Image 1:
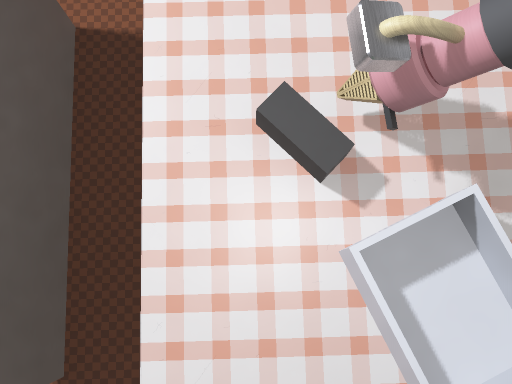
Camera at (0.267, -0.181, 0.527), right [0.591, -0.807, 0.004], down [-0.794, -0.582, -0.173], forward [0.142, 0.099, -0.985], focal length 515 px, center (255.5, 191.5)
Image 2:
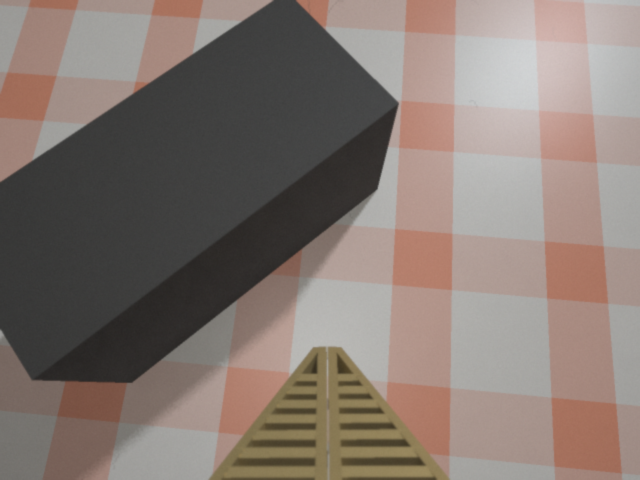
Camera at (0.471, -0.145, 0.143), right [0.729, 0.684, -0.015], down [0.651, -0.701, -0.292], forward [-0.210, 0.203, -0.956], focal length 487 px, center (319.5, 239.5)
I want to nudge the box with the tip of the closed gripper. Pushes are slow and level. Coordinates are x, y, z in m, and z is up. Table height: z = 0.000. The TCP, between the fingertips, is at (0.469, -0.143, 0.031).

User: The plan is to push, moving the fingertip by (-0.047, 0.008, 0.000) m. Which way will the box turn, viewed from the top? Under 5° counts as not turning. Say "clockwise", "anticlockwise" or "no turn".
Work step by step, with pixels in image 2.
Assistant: The push goes from (327, 373) to (208, 215).
In image 2, it goes mostly up.
The center of mass is at (202, 203). Projected to the push's height, it's at (196, 194).
The push's line passes through the center of mass.
Pushing up, through the center of mass, slides it with almost no turn.
Answer: no turn

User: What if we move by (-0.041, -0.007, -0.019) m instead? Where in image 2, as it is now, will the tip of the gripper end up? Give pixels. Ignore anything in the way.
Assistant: (200, 287)
